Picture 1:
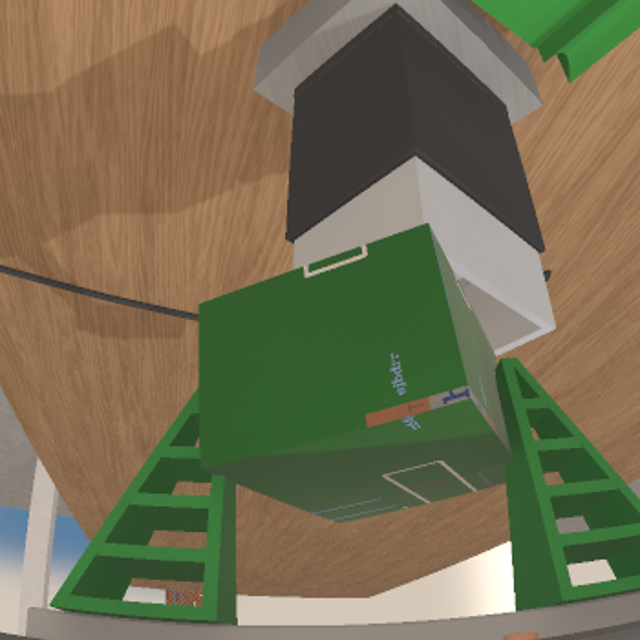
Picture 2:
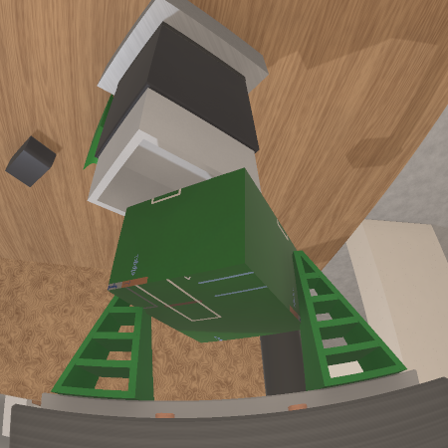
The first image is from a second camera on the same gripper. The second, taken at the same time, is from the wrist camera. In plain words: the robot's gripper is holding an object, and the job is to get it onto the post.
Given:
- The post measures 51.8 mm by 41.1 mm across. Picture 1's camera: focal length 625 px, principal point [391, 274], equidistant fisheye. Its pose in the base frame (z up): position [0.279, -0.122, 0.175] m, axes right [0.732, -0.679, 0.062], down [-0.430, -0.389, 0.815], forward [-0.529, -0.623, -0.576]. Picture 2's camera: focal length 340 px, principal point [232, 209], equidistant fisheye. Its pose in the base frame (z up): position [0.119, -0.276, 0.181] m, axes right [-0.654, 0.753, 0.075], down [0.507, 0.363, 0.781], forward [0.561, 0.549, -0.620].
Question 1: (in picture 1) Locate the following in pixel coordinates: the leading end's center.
[364, 331]

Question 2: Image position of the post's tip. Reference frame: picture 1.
[430, 326]

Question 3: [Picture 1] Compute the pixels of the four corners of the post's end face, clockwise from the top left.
[291, 322], [426, 242], [556, 328], [432, 384]

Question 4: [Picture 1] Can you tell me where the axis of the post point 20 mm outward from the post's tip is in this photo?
[438, 402]

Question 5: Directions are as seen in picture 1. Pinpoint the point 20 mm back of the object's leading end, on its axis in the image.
[378, 417]

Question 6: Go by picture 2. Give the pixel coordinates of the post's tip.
[172, 197]

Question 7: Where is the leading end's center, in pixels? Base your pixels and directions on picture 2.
[220, 233]

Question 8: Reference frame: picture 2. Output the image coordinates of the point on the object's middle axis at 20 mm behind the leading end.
[218, 280]

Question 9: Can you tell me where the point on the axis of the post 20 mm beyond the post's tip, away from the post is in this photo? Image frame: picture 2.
[170, 243]

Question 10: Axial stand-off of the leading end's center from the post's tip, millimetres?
8.5 mm

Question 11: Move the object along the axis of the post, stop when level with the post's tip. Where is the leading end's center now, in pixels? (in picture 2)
[219, 215]

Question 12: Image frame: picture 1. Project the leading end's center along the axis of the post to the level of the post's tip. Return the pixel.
[363, 297]

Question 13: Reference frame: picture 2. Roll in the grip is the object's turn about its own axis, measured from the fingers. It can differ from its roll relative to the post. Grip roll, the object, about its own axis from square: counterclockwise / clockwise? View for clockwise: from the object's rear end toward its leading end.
counterclockwise

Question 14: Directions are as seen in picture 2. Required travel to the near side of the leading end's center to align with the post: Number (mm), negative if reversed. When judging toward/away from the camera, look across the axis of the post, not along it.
11.2

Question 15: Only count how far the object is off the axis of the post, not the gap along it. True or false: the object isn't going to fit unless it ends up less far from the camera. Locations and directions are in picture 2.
True

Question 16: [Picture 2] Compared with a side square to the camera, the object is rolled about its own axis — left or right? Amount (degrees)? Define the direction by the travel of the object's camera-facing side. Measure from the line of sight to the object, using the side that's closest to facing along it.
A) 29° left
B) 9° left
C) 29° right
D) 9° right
A

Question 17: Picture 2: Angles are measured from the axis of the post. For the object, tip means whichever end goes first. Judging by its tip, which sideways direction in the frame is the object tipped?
Right

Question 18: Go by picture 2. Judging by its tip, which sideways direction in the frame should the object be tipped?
Left

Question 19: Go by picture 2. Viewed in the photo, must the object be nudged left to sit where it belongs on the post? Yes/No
Yes

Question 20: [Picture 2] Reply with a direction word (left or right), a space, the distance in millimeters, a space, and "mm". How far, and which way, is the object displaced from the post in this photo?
right 17.9 mm

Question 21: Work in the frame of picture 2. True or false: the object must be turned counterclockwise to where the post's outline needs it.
True

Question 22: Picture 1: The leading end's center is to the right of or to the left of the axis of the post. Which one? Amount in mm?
14.8 mm left

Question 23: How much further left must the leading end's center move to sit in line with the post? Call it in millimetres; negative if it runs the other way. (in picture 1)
-14.8
